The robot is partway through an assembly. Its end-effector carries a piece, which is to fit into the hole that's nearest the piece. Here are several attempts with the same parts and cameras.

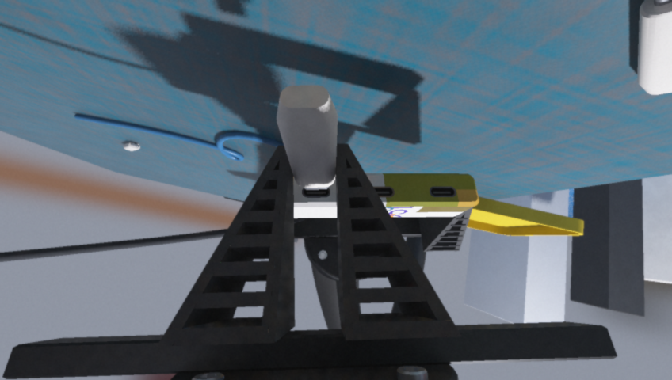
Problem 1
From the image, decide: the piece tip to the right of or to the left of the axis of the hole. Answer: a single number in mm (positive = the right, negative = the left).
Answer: -0.1

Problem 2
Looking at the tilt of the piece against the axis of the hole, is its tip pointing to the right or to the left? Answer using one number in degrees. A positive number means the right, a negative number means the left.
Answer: 4
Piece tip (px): (316, 186)
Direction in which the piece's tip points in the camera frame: [0.00, 0.38, 0.93]
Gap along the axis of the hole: 5.9 mm

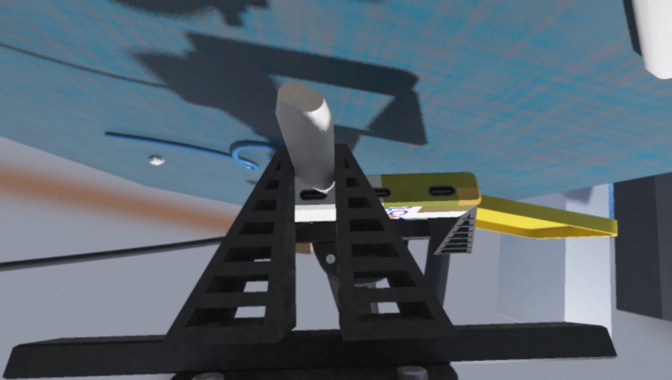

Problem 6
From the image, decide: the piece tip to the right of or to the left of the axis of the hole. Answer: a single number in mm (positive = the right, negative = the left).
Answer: 1.8

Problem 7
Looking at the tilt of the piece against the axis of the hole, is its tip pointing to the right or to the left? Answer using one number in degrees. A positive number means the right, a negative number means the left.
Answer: 1
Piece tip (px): (317, 186)
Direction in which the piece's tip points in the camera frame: [0.02, 0.38, 0.93]
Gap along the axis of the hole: 7.8 mm

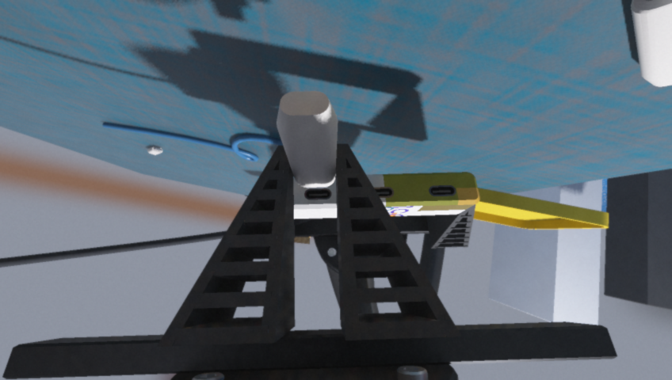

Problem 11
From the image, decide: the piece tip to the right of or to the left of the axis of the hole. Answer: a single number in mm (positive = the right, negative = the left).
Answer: -0.1

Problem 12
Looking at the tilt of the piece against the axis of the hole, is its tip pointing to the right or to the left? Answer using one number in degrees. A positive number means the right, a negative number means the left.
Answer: 0
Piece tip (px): (316, 184)
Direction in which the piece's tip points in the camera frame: [0.00, 0.33, 0.94]
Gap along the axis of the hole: 10.3 mm

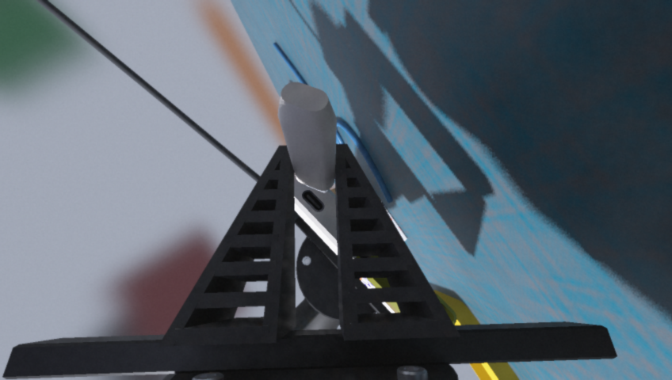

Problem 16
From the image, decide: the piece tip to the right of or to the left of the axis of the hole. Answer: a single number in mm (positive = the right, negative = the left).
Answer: 1.8

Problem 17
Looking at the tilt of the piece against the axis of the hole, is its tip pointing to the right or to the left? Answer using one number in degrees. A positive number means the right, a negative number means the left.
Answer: 0
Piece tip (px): (316, 186)
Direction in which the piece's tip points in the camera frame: [0.00, 0.38, 0.93]
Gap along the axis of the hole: 9.8 mm

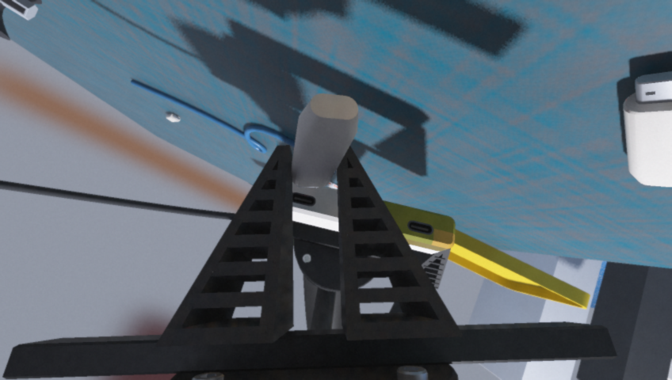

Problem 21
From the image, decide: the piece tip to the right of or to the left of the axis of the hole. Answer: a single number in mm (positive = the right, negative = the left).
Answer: 1.9

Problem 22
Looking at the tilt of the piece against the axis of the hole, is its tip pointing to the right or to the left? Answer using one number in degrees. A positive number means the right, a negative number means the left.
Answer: -7
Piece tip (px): (307, 184)
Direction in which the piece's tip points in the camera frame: [-0.19, 0.32, 0.93]
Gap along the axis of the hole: 14.9 mm
